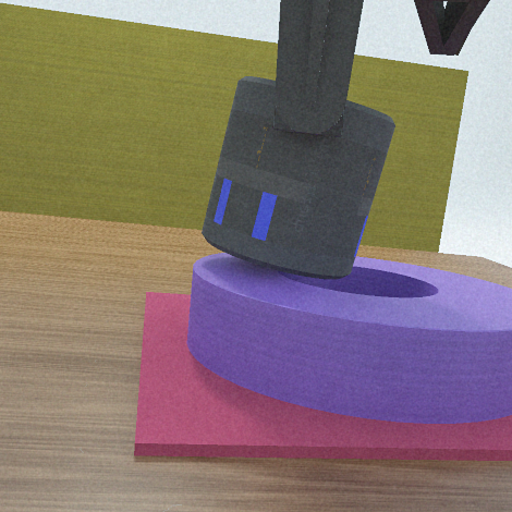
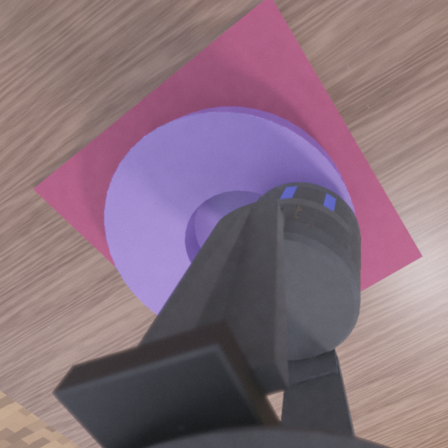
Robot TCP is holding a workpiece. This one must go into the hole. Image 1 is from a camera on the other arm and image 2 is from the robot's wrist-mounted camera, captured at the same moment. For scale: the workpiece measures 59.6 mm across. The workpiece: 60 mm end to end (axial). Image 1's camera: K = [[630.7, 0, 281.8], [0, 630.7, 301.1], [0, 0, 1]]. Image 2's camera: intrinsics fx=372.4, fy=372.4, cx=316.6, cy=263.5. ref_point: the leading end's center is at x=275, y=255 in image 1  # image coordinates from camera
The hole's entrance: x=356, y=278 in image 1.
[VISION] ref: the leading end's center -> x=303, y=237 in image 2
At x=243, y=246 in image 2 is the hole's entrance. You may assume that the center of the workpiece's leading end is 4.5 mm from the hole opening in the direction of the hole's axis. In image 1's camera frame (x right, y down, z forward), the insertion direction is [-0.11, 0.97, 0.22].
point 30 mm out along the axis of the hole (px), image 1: x=368, y=199
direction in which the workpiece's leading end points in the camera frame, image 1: [-0.26, 0.94, 0.24]
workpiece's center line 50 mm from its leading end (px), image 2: x=285, y=290
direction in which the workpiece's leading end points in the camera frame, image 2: [0.11, -0.49, 0.87]
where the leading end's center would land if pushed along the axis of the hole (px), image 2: x=302, y=233
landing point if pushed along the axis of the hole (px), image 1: x=274, y=267

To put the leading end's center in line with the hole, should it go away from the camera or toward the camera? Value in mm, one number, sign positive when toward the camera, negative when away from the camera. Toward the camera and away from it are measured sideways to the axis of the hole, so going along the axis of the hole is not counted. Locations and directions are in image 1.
3.2

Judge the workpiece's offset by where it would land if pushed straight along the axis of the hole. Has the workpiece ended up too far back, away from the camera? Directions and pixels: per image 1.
Yes

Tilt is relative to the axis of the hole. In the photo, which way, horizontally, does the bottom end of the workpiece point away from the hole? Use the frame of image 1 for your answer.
Left
